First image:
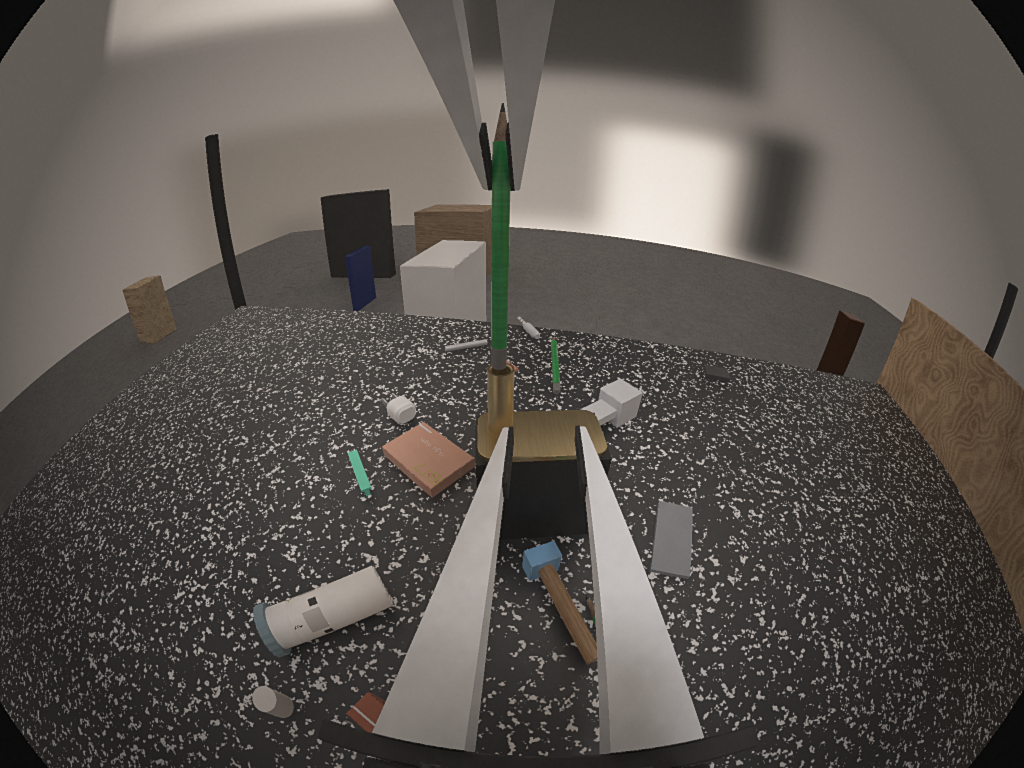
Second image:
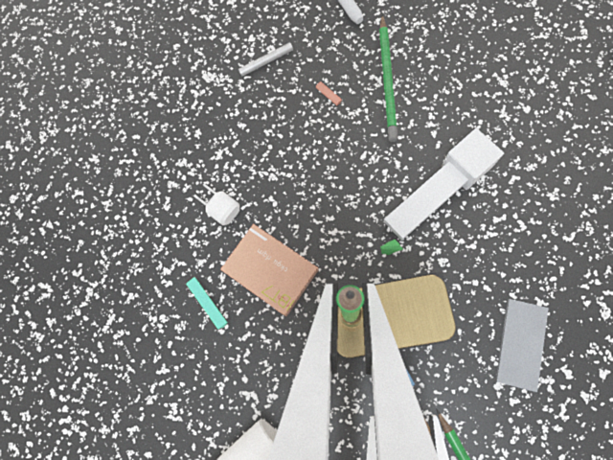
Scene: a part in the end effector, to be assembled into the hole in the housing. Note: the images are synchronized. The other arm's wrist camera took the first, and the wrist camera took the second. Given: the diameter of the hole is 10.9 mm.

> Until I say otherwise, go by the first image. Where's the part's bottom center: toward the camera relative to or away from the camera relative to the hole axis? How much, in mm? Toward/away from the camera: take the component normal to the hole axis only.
toward, 0.8 mm
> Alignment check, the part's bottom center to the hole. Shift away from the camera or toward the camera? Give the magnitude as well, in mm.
away, 0.8 mm
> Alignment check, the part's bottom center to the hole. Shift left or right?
right
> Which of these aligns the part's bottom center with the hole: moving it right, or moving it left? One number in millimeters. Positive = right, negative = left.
1.1
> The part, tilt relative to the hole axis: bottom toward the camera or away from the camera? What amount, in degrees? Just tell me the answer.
away, 0.2°
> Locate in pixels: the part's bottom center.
[498, 367]
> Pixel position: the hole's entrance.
[500, 368]
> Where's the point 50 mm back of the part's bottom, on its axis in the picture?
[499, 277]
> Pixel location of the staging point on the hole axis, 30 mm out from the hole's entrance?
[501, 318]
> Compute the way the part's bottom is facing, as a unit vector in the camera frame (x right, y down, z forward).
[-0.02, 0.83, 0.56]
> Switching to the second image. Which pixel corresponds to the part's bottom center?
[350, 314]
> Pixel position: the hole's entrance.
[351, 313]
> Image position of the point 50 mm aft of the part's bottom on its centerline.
[350, 310]
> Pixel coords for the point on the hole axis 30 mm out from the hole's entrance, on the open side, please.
[351, 310]
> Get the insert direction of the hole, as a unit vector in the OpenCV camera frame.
[0.10, 0.23, 0.97]
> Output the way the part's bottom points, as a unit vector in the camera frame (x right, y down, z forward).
[0.09, 0.23, 0.97]
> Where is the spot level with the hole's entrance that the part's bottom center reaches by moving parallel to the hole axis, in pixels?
[350, 315]
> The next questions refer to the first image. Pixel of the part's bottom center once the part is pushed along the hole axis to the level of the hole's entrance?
[498, 369]
